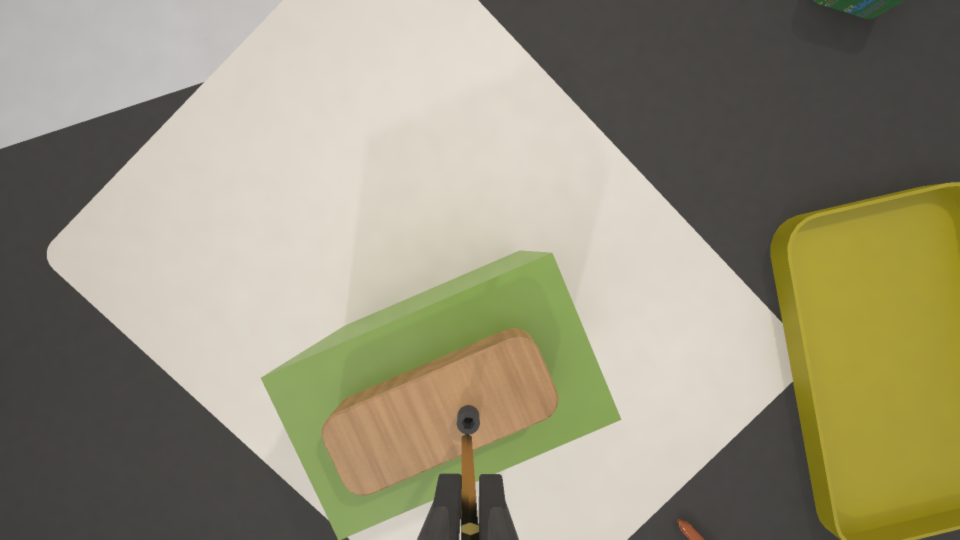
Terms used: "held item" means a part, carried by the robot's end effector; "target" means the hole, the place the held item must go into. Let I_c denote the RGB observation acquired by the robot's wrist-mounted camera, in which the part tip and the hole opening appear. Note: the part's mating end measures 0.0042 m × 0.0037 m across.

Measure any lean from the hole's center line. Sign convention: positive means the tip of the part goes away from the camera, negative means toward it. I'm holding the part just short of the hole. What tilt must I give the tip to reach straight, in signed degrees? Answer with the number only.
-9
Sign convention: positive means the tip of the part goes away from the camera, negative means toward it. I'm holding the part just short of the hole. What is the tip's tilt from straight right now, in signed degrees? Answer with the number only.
9
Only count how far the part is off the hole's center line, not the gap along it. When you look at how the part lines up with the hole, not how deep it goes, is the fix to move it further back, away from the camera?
No
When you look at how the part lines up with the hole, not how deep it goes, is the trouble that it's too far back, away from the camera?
Yes
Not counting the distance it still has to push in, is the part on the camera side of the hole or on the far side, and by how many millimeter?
On the far side, 4.5 mm.
